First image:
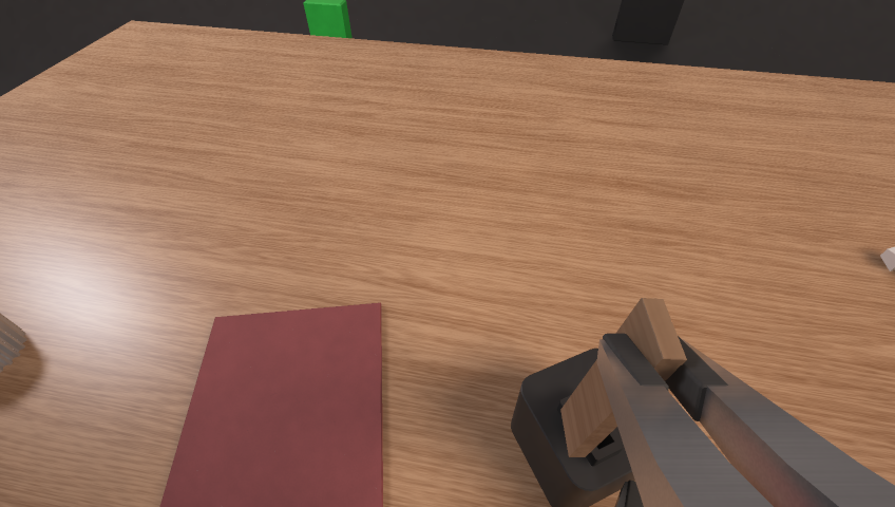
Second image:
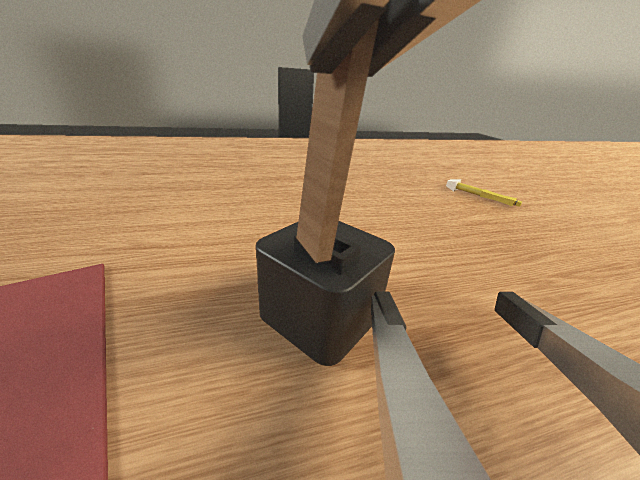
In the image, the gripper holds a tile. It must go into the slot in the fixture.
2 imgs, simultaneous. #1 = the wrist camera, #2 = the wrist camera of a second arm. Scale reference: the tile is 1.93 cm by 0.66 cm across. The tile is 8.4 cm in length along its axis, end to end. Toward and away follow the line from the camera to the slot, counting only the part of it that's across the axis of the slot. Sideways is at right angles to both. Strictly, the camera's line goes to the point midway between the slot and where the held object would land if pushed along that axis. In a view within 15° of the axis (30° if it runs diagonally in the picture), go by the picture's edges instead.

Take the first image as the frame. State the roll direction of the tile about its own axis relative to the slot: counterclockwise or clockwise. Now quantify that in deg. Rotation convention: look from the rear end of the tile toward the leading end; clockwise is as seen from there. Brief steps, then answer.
Across its leading end, its midline runs from (568, 410) to (576, 457)
Matched to the slot, that would run from (559, 411) to (585, 455)
So it's rolled about 23° clockwise
Answer: 23° clockwise
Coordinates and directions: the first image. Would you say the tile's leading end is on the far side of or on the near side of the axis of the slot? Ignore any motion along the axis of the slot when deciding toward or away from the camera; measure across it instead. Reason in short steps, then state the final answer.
The first image: leading end at (572, 432), slot at (591, 422)
The second image: leading end at (312, 248), slot at (327, 240)
Let g be the gap along the axis, d the offset away from the first image's camera, and s the offset to the right in the first image
s ≈ -4.3 mm
In the first image it looks -8.2 mm out along the axis: 0.45 g + 0.89 d + 0.02 s = -8.2
In the second image it looks -3.9 mm out along the axis: 0.86 g + 0.5 d - 0.08 s = -3.9
Solving: g = 0.5 mm, d = -9.4 mm
Answer: Near side
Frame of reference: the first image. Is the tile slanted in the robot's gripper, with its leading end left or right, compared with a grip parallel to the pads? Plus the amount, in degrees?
5° left
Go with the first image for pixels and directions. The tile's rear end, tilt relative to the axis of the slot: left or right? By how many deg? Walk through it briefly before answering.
Leading end at (572, 432)
50 mm back along its center line: (617, 380)
If it were straight, that would be at (604, 378)
The difference has a component of 12.6 px right
At about 3.33 px/mm, that's 12.6 / 3.33 = 3.8 mm
Its rear end leans asin(3.8 / 50) = 4° that way, so its leading end points left
Answer: 4° right
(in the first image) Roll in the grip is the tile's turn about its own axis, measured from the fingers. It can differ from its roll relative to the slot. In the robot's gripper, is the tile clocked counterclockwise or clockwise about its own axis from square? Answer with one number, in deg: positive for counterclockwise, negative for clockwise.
0
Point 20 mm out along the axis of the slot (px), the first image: (604, 402)
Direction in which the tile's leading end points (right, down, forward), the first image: [-0.08, 0.65, 0.75]
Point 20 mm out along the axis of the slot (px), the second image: (330, 198)
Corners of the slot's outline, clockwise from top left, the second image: (303, 235), (315, 229), (351, 246), (340, 253)
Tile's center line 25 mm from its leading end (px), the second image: (321, 191)
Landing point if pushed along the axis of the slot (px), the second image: (312, 249)
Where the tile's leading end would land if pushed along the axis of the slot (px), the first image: (571, 433)
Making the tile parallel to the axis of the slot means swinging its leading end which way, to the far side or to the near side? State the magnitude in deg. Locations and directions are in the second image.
1° to the far side
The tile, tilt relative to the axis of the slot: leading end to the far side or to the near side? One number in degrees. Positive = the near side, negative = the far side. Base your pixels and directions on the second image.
+1
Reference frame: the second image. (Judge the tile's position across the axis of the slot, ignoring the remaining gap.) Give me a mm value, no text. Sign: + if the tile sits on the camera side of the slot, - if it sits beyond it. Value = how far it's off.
8.5
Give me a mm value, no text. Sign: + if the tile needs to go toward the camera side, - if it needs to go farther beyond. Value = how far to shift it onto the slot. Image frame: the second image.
-8.5
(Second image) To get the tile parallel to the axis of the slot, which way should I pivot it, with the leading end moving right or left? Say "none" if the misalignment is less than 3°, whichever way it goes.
Right
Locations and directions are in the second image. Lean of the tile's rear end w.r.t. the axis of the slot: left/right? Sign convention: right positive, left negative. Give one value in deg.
+5
